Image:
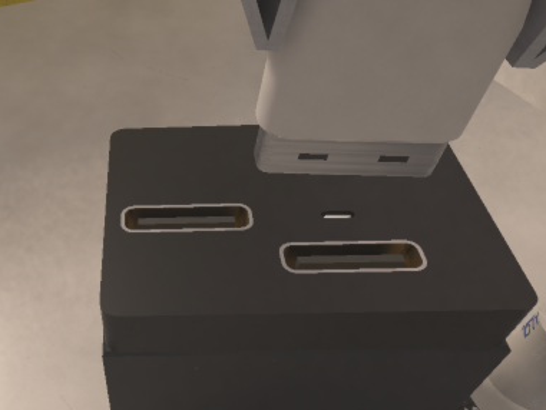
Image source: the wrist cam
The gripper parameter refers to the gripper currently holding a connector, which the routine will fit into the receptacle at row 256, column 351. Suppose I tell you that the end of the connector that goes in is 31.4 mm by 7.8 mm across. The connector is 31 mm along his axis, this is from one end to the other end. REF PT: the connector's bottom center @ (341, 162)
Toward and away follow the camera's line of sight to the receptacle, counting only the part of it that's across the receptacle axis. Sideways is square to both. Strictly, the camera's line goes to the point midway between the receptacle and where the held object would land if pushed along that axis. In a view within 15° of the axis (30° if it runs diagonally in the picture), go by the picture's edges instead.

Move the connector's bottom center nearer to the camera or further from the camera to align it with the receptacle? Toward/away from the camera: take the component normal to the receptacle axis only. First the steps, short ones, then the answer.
Bottom at (341, 162), receptacle at (351, 256)
Gap along the axis ≈ 32.5 mm
Pushed straight in, it lands at (302, 284)
Its miss has a component of 41.0 px nearer to the camera
Scale that way ≈ 3.01 px/mm
Offset = 41.0 / 3.01 = 13.6 mm
Final answer: further

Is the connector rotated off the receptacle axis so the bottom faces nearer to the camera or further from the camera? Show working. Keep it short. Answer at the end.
If it were straight, the connector would be seen about 57° from end-on
It's seen about 58° from end-on
Its top leans 58 - 57 = 1° further from the camera, so its bottom points nearer to the camera
Final answer: nearer
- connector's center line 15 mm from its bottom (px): (372, 80)
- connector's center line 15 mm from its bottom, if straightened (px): (367, 80)
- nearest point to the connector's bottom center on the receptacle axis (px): (401, 132)
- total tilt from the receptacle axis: 3°
